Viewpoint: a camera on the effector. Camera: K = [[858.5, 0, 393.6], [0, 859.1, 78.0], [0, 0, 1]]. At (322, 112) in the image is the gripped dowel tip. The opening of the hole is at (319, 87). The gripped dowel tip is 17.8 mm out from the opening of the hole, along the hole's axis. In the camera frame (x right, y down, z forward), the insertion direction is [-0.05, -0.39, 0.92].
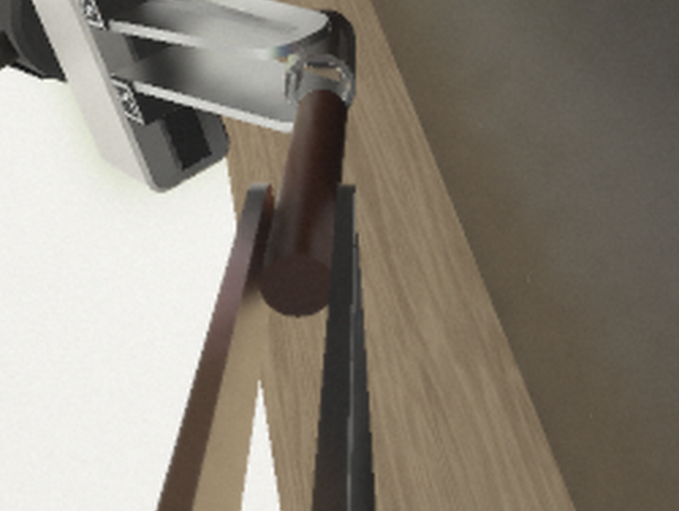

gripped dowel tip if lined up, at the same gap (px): (317, 116)
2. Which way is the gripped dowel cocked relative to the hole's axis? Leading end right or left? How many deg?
right, 2°
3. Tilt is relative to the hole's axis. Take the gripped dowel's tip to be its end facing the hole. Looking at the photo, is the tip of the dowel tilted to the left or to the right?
To the right.
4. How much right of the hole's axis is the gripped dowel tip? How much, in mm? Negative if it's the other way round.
+1
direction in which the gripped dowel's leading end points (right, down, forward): [-0.02, -0.36, 0.93]
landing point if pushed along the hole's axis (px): (324, 83)
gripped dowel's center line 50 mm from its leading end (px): (306, 218)
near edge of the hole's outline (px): (321, 63)
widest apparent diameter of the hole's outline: 51 px
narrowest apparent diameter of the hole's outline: 47 px
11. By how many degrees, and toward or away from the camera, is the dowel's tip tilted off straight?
2 degrees, away from the camera.
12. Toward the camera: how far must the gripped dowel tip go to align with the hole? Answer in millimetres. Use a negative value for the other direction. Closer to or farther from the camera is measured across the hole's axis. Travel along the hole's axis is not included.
-1
